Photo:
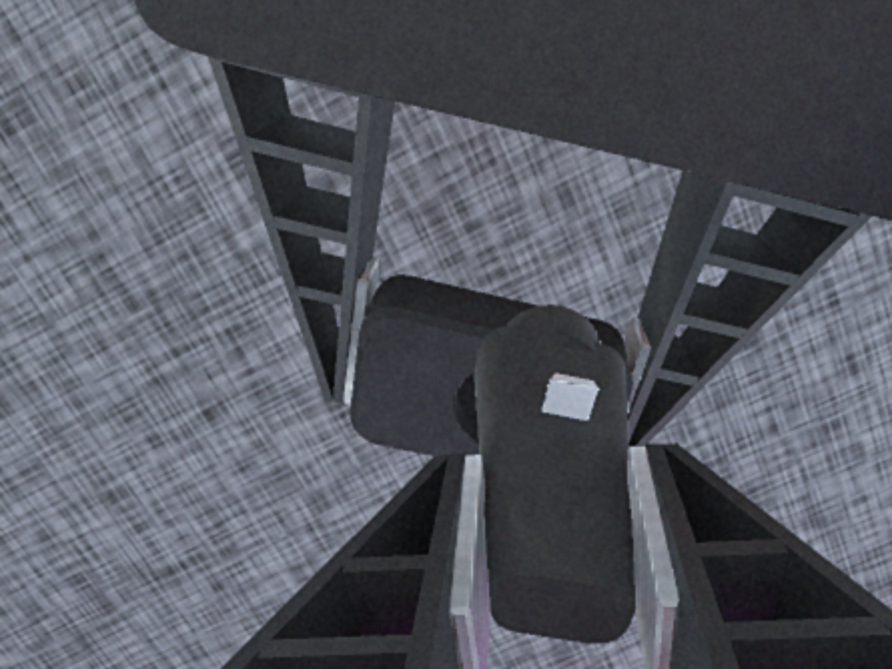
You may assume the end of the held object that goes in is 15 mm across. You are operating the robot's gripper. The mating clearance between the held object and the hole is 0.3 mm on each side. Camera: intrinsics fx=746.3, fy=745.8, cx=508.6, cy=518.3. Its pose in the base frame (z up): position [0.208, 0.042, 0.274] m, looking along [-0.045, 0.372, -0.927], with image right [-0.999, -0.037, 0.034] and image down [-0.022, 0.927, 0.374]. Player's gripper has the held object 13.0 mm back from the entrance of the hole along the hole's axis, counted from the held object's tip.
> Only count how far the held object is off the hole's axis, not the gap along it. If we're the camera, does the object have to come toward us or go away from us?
away from us

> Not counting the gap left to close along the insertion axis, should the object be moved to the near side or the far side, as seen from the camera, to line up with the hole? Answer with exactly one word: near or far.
far

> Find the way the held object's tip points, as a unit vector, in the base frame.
[-0.04, -0.30, -0.95]

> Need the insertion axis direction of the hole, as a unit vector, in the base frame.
[-0.04, -0.27, -0.96]

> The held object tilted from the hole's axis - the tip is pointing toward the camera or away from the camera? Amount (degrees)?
2° toward

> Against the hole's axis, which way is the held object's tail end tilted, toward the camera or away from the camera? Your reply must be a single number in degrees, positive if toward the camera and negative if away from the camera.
-2

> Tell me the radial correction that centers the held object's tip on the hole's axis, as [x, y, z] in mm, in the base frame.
[6.7, 16.1, -4.8]

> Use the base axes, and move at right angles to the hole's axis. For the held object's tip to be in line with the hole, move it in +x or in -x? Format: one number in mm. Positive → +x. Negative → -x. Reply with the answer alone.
6.7

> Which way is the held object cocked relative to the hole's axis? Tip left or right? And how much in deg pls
0°

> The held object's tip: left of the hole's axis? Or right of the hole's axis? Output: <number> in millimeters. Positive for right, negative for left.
7.4

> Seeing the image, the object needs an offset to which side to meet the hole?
The left
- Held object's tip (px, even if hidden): (548,352)
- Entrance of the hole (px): (500,408)
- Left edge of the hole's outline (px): (454,408)
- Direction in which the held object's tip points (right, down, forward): [0.01, -0.64, 0.77]
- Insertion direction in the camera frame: [0.02, -0.61, 0.79]
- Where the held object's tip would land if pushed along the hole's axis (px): (546,316)
